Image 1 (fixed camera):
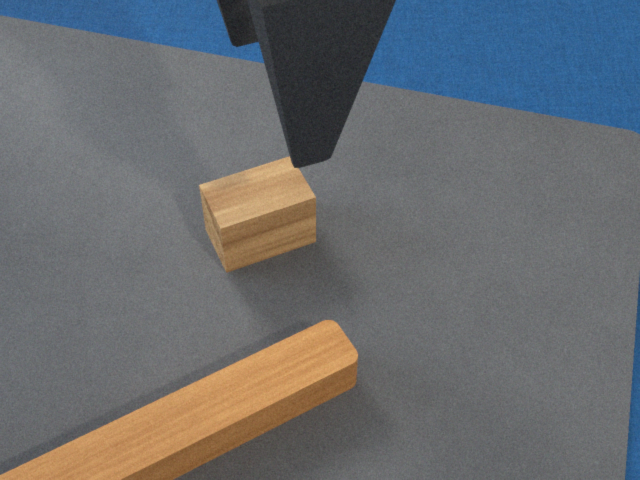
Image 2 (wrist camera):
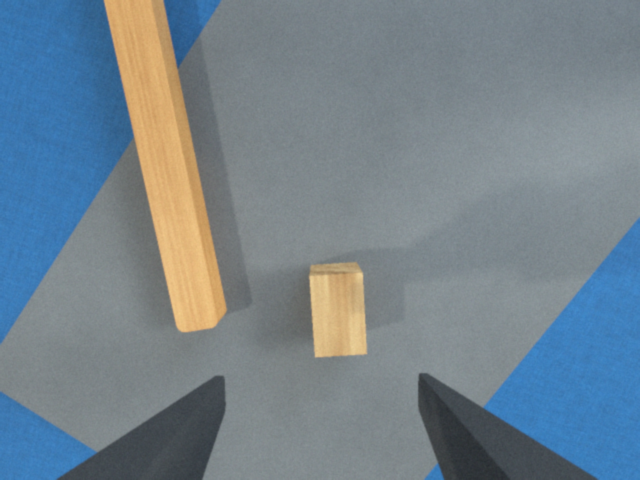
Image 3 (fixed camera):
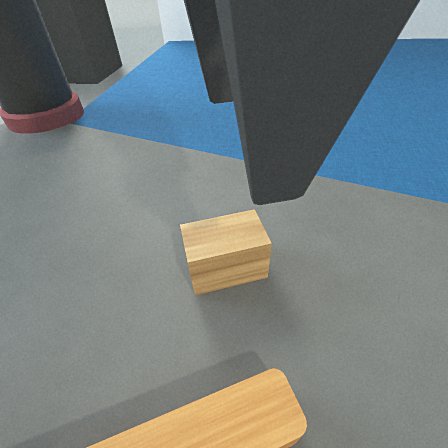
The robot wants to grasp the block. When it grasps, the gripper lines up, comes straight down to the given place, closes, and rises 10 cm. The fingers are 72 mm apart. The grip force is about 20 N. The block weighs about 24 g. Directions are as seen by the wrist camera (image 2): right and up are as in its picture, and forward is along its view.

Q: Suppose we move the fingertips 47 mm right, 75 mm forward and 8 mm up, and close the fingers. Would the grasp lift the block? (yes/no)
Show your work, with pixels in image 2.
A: Open fingertips: [340, 323] and [464, 322]
Their height above the table: 17 mm
Way in: a finger hits the block at [341, 342].
Answer: no

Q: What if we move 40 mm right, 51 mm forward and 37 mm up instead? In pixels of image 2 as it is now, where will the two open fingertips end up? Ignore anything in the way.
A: [328, 279] and [468, 277]

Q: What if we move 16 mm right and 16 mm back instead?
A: [261, 412] and [480, 409]

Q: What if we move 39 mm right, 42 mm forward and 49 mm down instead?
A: [328, 456] and [475, 454]

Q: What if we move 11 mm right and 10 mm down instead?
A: [254, 419] and [447, 417]
